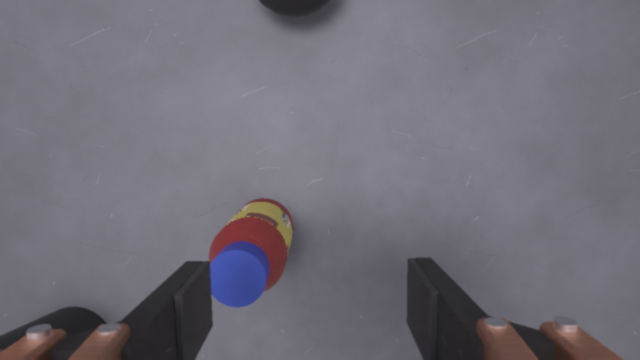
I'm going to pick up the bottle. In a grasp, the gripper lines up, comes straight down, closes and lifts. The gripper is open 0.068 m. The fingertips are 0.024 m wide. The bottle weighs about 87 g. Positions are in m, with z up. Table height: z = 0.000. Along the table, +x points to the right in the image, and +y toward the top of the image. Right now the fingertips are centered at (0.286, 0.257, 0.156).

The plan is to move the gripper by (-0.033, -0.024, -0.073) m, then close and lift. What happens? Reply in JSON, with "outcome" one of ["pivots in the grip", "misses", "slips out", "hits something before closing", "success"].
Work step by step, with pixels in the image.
Open fingertips: (182, 283) and (313, 281)
Their height above the table: 0.084 m
Way in: clear.
The fingers overlap it by 0.021 m from their tips.
Width at the pads: 0.030 m
Once gripped, the pads press on it about 25° from head-on.
Weight: about 87 g
Center of mass: (254, 245), 0.006 m horizontally from the middle of where it's gripped
The pads can hold that.
Answer: {"outcome": "success"}

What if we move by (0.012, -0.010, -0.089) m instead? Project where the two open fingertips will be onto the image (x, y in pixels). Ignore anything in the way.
(272, 250) and (395, 248)

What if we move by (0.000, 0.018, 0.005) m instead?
(206, 248) and (411, 245)

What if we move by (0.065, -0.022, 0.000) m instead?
(396, 352) and (588, 349)

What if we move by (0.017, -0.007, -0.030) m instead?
(271, 282) and (433, 280)

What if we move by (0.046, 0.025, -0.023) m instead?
(339, 211) and (511, 208)

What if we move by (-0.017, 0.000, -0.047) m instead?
(198, 254) and (347, 252)
